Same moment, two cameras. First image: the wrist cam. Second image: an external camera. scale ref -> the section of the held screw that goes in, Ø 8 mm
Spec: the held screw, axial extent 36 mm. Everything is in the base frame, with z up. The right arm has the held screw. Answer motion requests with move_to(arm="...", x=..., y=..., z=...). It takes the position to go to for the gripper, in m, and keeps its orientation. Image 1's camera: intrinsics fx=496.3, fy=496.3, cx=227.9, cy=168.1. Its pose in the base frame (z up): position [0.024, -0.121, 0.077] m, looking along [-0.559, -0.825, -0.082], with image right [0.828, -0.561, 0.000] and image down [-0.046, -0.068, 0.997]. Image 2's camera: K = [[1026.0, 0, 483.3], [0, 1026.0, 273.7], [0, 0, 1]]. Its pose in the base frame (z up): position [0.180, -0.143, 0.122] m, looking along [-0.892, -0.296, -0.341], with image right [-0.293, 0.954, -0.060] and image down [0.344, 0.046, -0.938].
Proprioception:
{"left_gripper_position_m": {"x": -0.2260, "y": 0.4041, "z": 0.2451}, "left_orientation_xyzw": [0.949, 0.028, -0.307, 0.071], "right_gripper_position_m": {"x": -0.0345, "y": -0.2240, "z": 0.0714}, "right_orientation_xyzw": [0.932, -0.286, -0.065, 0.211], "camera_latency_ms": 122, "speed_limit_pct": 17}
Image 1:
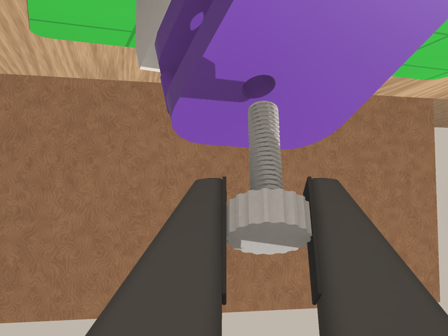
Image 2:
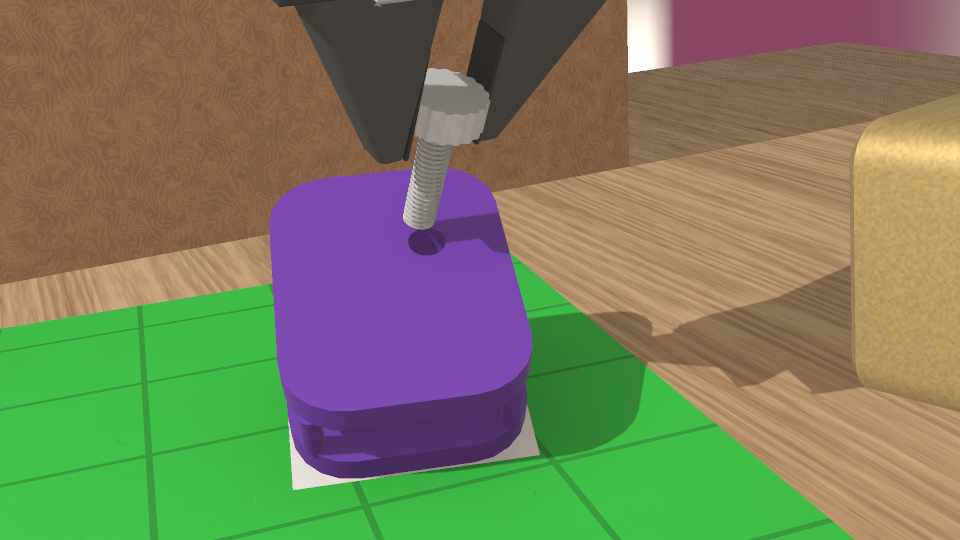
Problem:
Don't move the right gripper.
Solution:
move_to(arm="right", x=-0.0345, y=-0.2240, z=0.0714)
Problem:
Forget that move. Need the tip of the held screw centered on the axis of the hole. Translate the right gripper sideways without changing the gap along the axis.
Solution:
move_to(arm="right", x=-0.0329, y=-0.2215, z=0.0700)
